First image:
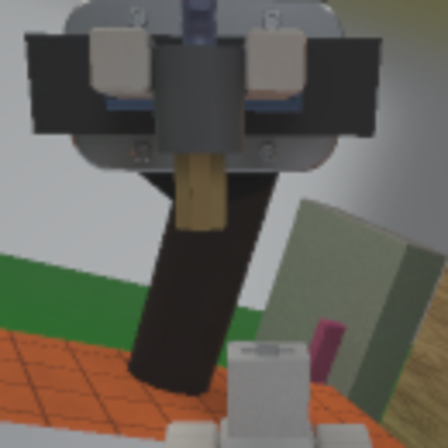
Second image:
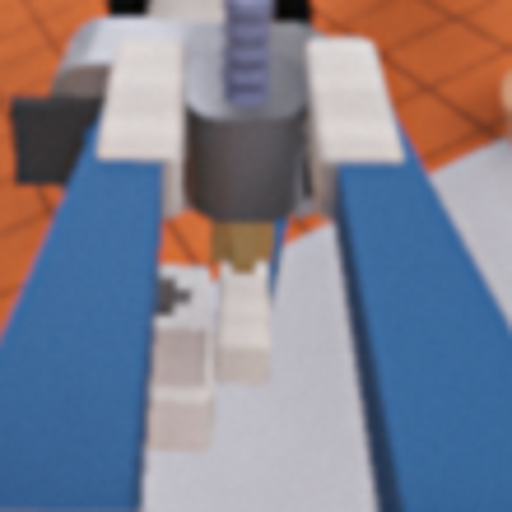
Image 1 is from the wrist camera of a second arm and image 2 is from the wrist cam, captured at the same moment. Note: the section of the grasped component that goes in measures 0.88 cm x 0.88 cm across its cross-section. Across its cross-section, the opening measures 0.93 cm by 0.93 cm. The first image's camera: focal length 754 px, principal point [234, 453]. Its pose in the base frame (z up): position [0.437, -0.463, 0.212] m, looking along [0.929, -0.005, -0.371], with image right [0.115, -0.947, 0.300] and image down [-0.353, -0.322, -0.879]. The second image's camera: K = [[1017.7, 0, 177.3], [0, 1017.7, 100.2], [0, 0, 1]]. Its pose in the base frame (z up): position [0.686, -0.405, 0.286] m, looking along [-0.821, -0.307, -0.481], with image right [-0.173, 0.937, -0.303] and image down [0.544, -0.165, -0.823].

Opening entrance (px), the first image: [267, 350]
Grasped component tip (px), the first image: [200, 227]
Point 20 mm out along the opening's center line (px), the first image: [269, 233]
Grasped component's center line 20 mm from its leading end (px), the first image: [199, 106]
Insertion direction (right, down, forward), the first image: [0.00, 0.93, 0.36]
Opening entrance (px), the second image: [163, 295]
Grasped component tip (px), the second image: [240, 256]
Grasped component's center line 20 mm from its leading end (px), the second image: [243, 137]
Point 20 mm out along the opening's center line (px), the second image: [161, 200]
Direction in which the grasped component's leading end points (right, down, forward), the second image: [0.01, 0.86, 0.51]
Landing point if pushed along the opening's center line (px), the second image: [236, 354]
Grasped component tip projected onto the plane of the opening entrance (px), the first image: [201, 336]

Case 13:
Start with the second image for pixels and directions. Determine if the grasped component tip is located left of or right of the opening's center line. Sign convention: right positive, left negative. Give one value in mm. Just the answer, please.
12

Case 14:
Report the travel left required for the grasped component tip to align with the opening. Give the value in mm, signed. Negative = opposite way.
12

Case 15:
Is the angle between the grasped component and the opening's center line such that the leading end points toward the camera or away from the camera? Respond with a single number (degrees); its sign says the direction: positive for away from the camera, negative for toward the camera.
-3

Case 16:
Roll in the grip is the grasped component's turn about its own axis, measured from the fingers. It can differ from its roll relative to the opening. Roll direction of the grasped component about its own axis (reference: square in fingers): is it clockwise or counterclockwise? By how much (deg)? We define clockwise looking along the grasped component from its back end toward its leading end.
Can't tell exactly from this view: somewhere between 16° clockwise and 12° counterclockwise. A closer look or another angle would help.

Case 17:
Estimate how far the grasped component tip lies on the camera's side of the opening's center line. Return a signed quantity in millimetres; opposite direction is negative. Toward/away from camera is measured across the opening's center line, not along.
12

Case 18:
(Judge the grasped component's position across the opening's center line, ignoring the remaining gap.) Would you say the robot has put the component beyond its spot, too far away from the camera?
No

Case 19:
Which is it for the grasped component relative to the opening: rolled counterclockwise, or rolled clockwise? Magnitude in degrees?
Hard to tell from this view: somewhere between 6° clockwise and 23° counterclockwise. A closer look or another angle would help.

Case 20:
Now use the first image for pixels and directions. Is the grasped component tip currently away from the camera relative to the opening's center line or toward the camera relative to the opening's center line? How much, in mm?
Away, 12 mm

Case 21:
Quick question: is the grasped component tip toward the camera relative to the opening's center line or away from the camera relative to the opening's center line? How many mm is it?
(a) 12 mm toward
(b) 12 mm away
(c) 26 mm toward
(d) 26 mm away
b
